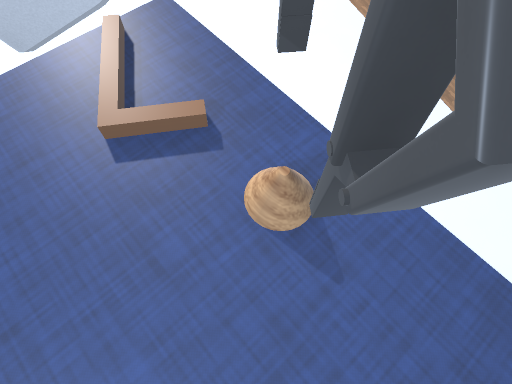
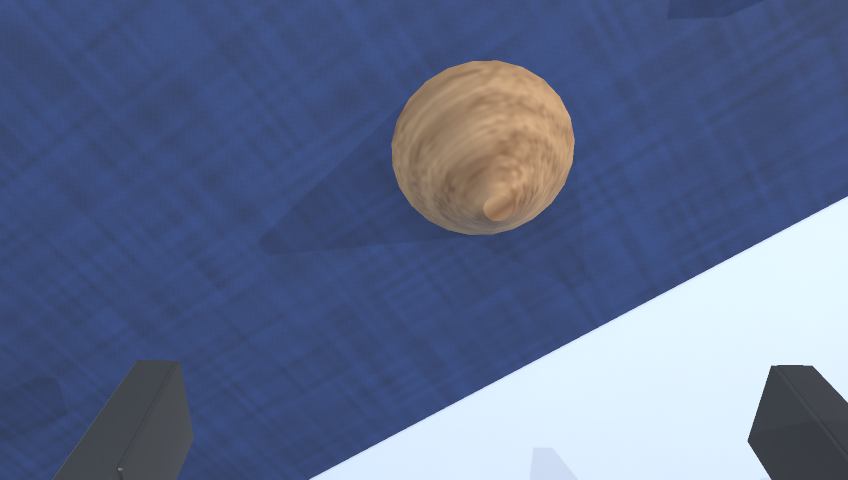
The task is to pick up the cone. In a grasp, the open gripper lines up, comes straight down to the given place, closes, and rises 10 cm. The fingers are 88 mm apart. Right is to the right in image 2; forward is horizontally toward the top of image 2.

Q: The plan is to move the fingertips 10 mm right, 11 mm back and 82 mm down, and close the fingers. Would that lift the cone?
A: No.

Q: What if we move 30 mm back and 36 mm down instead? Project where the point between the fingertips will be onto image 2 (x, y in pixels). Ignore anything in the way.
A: [457, 397]

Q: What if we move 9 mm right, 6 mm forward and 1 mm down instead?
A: [538, 363]
